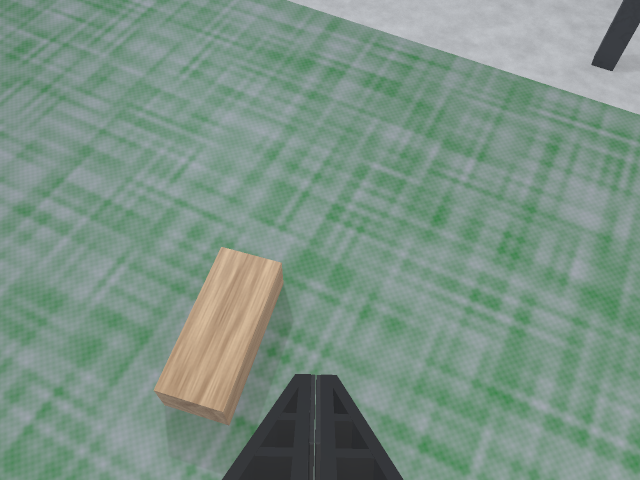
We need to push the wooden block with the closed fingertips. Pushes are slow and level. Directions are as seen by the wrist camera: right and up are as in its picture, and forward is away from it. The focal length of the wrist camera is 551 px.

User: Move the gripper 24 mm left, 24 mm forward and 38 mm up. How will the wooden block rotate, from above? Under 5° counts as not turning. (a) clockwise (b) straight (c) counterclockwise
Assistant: c

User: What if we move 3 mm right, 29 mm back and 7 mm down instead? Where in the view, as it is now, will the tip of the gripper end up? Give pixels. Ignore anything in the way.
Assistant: (329, 464)
